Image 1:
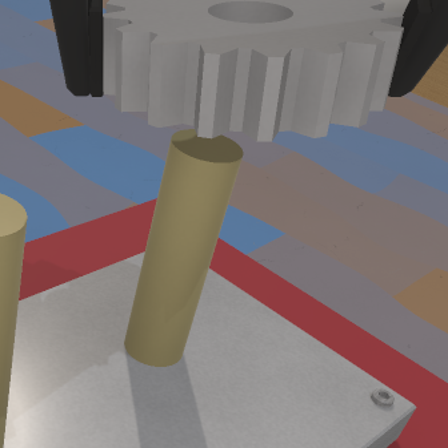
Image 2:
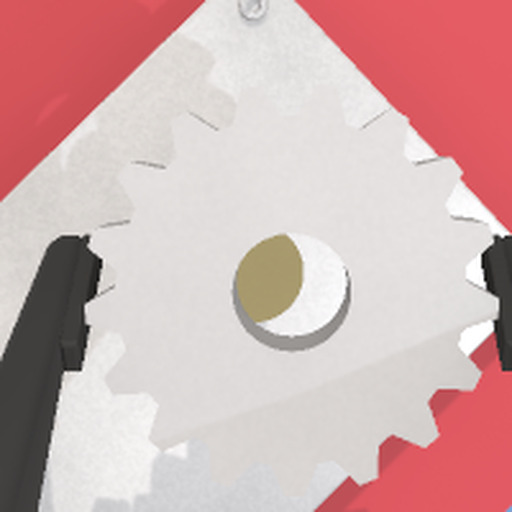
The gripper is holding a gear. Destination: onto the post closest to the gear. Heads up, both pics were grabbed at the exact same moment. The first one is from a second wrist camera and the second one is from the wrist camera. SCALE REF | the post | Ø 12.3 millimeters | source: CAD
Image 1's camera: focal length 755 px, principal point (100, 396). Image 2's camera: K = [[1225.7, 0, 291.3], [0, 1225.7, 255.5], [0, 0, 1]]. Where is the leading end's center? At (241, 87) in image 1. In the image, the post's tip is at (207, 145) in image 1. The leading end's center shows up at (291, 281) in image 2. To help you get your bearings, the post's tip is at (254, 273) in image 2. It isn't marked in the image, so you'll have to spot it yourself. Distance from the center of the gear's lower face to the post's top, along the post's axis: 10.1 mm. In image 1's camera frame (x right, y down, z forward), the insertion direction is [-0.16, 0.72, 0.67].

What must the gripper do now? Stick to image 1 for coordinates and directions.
Tilt the gear's tail end 9° right, pivoting on its leading end. Shift the gear 0.3 cm left and 0.1 cm to the near side. Then push it straight on.
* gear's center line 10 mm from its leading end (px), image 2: (291, 291)
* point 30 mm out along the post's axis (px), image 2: (294, 313)
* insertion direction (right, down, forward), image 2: [-0.16, -0.12, 0.98]
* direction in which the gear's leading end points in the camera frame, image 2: [0.00, -0.08, 1.00]
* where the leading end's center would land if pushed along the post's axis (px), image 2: (278, 270)
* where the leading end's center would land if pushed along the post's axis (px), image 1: (224, 147)
